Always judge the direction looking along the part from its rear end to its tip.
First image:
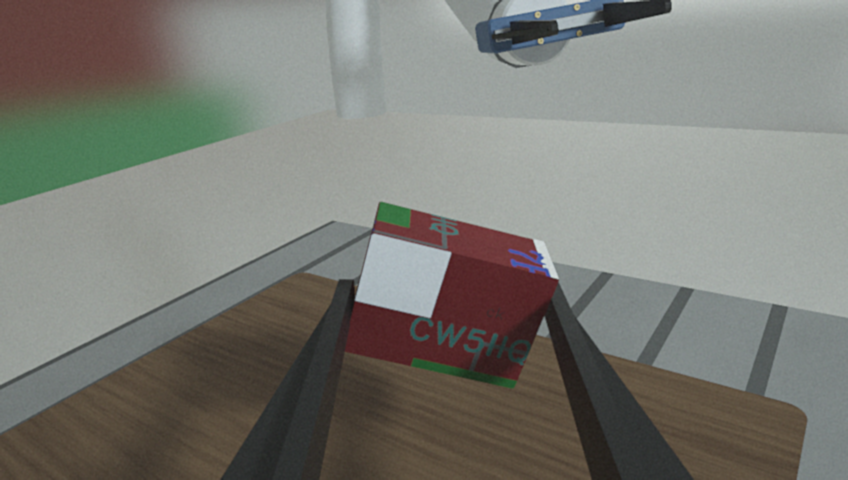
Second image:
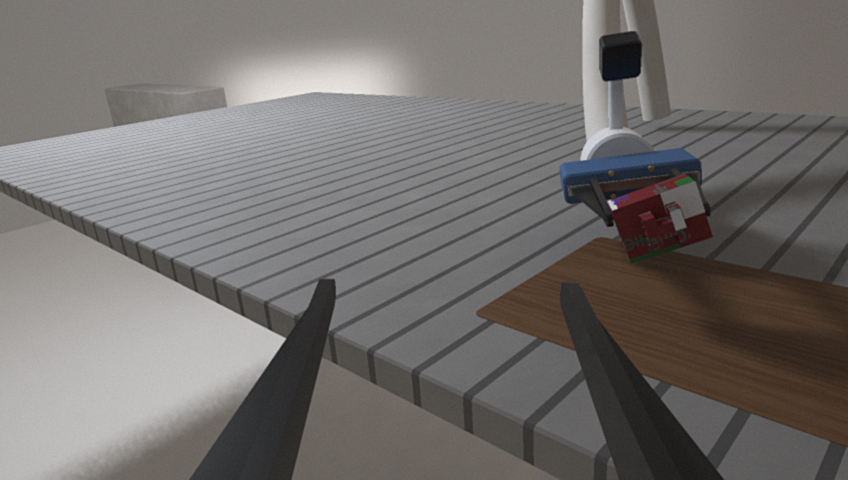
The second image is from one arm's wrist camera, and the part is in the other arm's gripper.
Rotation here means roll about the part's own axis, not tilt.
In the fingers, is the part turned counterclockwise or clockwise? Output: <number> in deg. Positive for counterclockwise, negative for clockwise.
-14
